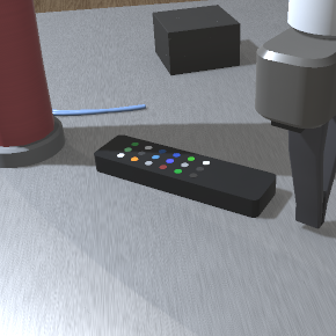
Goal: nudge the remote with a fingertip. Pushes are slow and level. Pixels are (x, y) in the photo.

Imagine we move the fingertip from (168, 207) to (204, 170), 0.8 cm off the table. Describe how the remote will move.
It slides, and turns counterclockwise by about 25° (seen from above).
